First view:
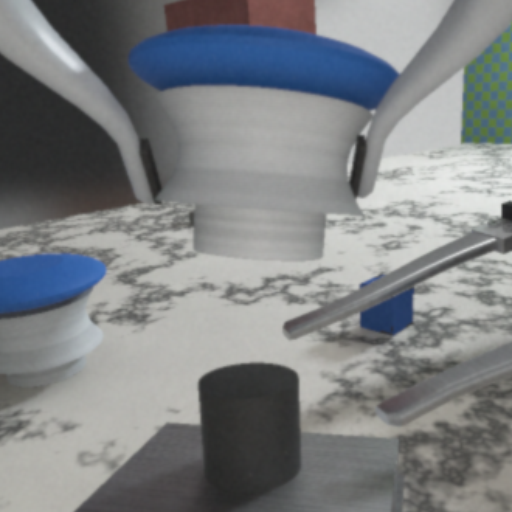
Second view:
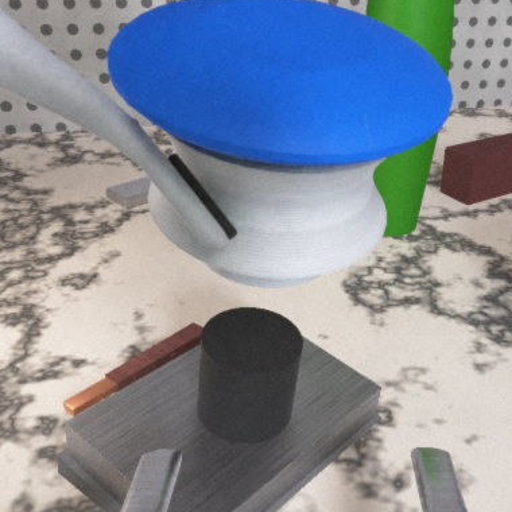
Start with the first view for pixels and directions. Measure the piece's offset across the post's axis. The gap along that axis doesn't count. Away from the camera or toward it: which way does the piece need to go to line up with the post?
toward
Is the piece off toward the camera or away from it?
away
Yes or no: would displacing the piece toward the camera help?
Yes
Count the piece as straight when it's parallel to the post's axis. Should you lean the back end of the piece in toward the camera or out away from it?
toward
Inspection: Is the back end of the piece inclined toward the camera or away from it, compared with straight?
The back end is inclined 2° away from the camera.
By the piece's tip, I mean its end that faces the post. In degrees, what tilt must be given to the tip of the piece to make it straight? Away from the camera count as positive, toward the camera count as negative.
+2°
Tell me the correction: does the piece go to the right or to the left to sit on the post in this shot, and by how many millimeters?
To the left, 3.6 millimeters
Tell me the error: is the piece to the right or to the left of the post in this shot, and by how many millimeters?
To the right, 3.6 millimeters
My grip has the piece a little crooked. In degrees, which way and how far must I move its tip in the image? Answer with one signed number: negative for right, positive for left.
-6°
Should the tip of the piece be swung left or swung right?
It should be swung right.
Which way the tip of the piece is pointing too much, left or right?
It points too much to the left.
